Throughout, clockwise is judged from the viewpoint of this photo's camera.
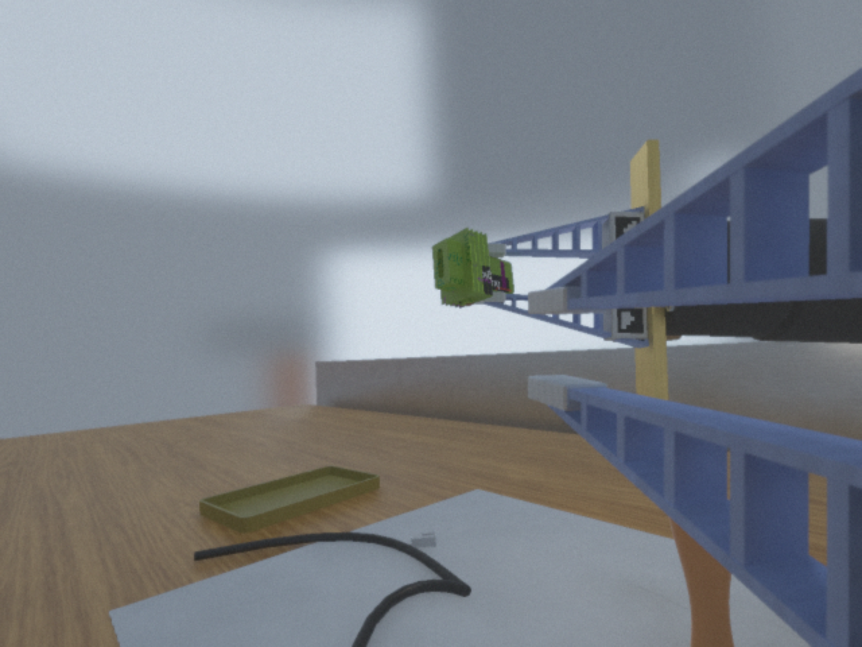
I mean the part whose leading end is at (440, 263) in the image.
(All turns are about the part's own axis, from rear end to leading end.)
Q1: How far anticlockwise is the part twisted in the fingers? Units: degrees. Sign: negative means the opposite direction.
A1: 9
